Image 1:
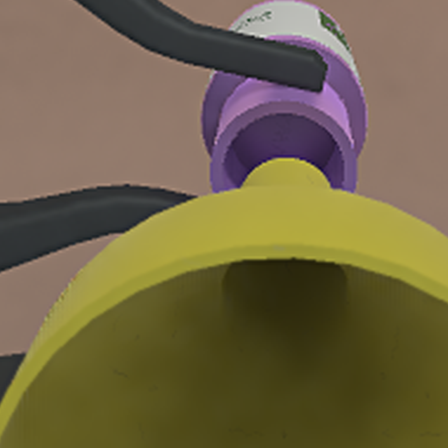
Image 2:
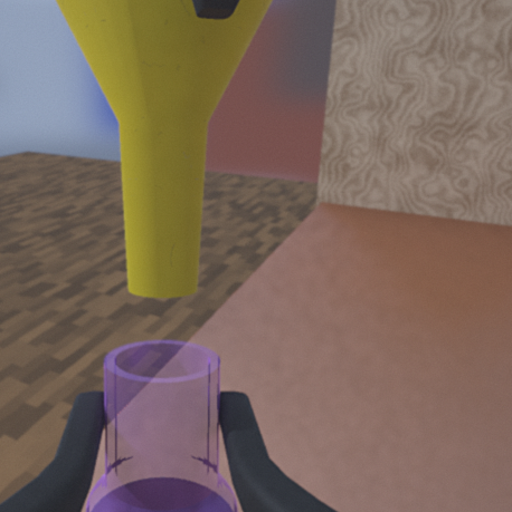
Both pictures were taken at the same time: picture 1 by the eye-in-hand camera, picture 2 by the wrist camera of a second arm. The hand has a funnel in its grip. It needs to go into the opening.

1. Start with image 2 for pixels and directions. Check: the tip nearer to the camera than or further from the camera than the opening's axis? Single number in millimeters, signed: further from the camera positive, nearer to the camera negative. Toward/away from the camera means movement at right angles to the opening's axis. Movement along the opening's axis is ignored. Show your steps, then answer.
Image 2: tip at (162, 289), opening at (162, 358)
Image 1: tip at (286, 203), opening at (283, 172)
Let g be the gap along the axis, d the offset away from image 2's camera, and s the offset to the right in image 2
s ≈ 0.0 mm
In image 2 it looks 10.4 mm out along the axis: 0.94 g + 0.35 d = 10.4
In image 1 it looks 0.3 mm across the axis (right is positive): 0.98 d - 0.2 s = 0.3
Solving: g = 10.9 mm, d = 0.3 mm
Answer: 0.3
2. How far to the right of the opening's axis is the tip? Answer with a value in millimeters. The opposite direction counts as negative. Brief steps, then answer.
Tip at (162, 289), opening at (162, 358)
Gap along the axis ≈ 11.0 mm
Pushed straight in, it lands at (162, 358)
Its miss has a component of 0.2 px to the right
Scale that way ≈ 6.39 px/mm
Offset = 0.2 / 6.39 = 0.0 mm
Answer: 0.0
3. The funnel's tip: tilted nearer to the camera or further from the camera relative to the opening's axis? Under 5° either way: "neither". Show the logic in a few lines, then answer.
If it were straight, the funnel would be seen about 77° from end-on
It's seen about 77° from end-on
Its tail end leans 77 - 77 = 0°
Answer: neither
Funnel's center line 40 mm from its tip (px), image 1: (283, 388)
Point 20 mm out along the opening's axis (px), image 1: (283, 232)
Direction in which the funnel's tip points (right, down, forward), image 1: [-0.01, -0.16, 0.99]
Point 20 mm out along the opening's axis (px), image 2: (162, 231)
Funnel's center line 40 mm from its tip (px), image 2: (163, 22)
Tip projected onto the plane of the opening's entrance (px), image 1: (286, 173)
